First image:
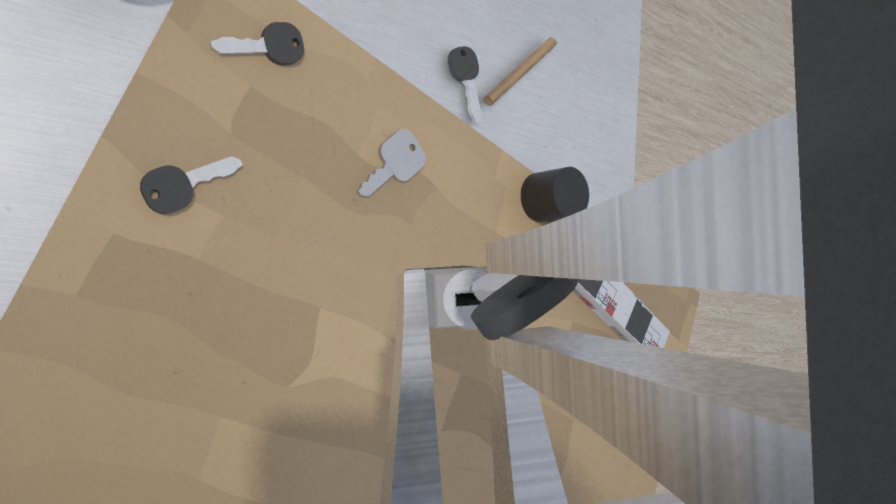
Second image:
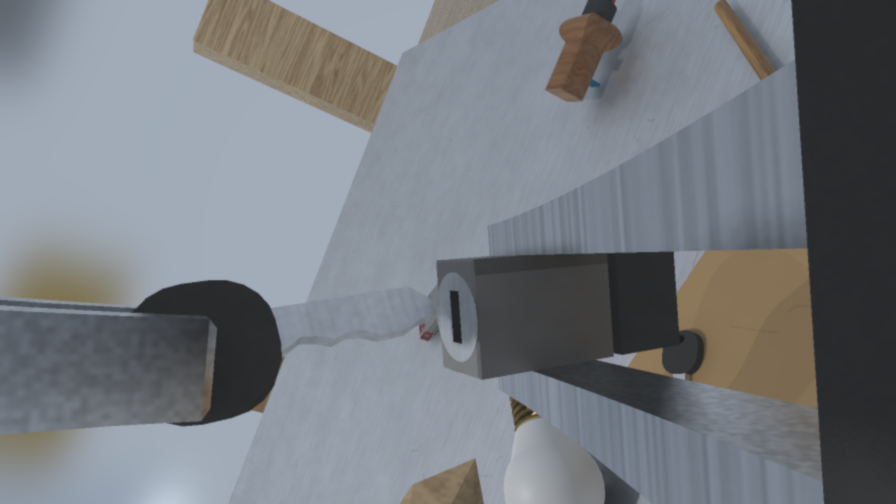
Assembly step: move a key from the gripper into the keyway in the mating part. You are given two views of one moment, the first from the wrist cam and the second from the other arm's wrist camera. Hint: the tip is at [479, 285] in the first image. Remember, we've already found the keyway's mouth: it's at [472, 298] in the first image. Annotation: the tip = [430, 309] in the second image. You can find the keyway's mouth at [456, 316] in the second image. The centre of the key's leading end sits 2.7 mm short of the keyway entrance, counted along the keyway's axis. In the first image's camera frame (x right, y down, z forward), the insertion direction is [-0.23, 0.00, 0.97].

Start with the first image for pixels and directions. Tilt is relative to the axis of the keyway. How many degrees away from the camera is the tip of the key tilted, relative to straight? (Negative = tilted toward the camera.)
3°
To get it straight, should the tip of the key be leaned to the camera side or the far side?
Lean it 3° to the camera side.
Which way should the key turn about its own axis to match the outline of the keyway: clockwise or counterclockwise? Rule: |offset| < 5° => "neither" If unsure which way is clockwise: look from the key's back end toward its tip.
Clockwise
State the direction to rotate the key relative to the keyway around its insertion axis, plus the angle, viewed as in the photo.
clockwise, 31°
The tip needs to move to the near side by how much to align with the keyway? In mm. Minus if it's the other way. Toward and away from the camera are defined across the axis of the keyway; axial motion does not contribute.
0.2
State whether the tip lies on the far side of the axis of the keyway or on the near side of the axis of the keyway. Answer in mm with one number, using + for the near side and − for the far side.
-0.2
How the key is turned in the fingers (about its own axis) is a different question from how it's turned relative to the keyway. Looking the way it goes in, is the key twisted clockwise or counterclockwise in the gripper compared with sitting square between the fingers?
It's twisted counterclockwise in the gripper.
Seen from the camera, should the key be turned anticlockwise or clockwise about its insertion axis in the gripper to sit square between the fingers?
Clockwise
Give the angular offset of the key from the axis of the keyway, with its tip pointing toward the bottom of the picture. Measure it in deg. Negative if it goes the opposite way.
-1
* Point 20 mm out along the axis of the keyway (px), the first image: [498, 306]
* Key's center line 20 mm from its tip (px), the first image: [502, 292]
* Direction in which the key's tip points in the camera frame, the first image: [-0.18, -0.02, 0.98]
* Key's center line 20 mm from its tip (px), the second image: [304, 331]
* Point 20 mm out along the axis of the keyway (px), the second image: [329, 332]
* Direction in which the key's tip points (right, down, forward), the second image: [0.89, -0.12, 0.45]
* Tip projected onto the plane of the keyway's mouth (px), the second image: [446, 307]
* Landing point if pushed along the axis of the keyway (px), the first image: [476, 284]
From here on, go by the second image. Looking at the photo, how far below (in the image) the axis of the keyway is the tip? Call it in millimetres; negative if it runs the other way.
-1.6
